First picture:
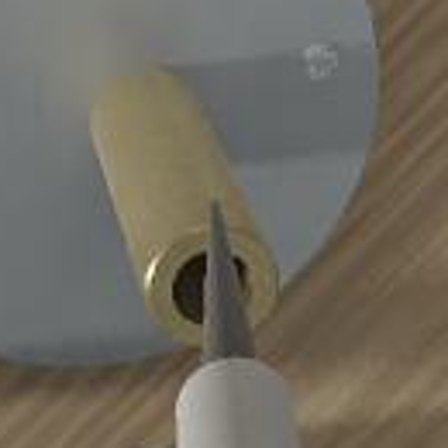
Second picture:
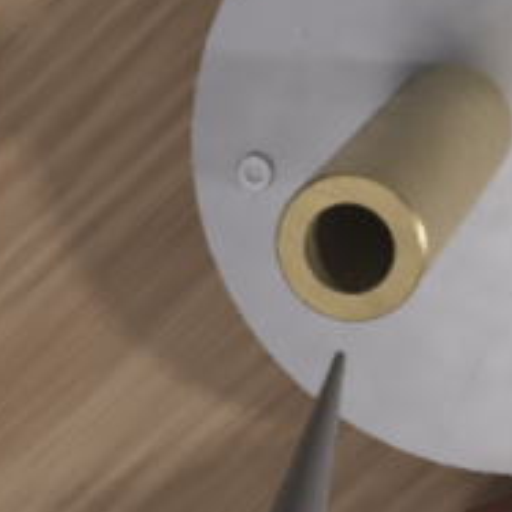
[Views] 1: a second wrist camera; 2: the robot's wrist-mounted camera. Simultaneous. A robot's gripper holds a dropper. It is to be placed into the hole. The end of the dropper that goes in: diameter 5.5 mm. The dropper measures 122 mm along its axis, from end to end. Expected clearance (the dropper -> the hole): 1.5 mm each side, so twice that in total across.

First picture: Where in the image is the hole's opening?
(212, 288)
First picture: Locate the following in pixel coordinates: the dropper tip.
(214, 205)
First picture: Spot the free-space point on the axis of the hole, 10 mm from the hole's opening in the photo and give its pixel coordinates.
(229, 330)
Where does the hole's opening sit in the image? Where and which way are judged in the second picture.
(349, 248)
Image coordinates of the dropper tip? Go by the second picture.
(340, 356)
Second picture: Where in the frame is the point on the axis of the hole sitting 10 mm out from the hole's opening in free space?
(323, 279)
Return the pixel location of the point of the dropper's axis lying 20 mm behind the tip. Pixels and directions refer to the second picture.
(316, 443)
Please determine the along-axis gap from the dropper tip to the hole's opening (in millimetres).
1
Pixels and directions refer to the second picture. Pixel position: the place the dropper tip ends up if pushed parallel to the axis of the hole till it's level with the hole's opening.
(343, 352)
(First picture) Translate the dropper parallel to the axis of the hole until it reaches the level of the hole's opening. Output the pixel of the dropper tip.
(212, 201)
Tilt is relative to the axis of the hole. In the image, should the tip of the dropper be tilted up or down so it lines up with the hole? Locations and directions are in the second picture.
down
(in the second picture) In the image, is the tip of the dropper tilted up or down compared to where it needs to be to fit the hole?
up
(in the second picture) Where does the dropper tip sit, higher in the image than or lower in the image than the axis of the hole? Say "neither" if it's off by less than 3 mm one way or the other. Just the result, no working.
lower
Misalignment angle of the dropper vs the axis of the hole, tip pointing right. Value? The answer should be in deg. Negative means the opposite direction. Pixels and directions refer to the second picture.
-7
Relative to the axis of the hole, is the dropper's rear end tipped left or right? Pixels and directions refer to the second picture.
right
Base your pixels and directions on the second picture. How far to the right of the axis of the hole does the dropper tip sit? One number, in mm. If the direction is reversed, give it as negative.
0
